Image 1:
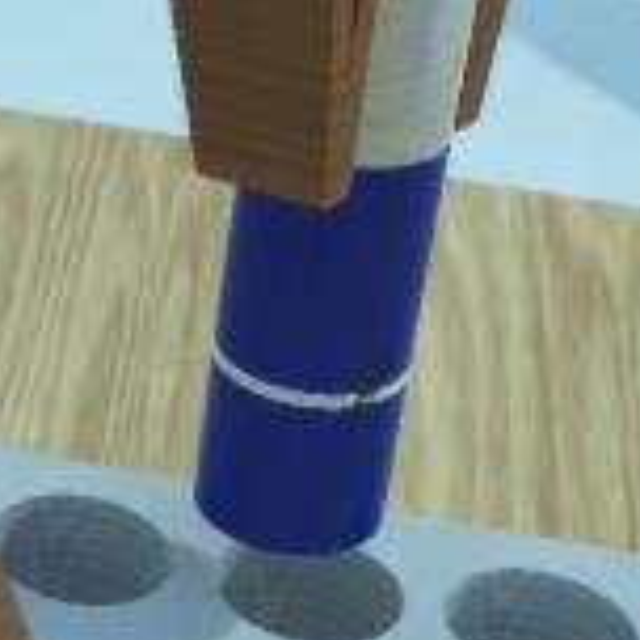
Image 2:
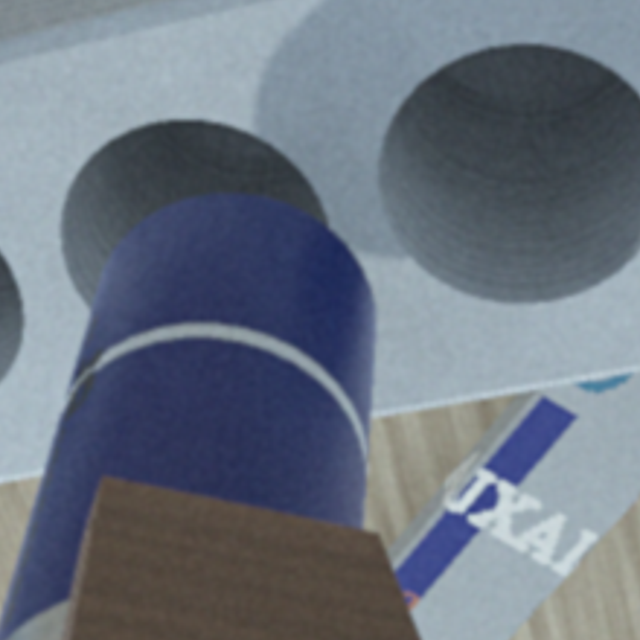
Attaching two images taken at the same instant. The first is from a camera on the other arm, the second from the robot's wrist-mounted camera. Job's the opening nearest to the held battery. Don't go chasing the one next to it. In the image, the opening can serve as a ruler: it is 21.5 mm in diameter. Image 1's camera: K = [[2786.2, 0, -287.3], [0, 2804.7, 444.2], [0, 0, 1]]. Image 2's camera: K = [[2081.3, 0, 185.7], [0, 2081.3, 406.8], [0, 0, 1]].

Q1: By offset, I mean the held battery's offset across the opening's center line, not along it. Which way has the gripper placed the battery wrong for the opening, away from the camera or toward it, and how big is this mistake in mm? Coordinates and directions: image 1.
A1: Away from the camera, 2.0 mm.
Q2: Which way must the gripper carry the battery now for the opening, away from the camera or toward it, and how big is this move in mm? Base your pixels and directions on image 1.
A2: Toward the camera, 2.0 mm.
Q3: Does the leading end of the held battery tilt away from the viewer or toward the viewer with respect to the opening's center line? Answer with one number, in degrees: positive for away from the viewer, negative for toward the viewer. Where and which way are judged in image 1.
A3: -1
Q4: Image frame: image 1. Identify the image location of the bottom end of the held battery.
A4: [287, 504]
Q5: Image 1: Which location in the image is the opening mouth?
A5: [308, 586]
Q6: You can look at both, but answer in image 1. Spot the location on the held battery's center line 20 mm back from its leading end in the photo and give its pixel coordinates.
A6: [312, 349]
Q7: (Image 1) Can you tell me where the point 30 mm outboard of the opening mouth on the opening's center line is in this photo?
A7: [358, 359]
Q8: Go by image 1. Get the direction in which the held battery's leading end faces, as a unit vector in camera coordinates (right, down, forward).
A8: [-0.02, 0.84, 0.54]
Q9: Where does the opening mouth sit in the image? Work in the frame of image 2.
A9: [194, 245]
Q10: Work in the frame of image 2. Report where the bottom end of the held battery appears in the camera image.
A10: [235, 317]
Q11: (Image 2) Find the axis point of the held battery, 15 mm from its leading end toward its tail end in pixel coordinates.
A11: [216, 426]
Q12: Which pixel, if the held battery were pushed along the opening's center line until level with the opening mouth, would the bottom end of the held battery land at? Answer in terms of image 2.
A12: [250, 261]
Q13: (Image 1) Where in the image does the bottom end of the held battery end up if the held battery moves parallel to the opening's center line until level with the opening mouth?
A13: [273, 569]
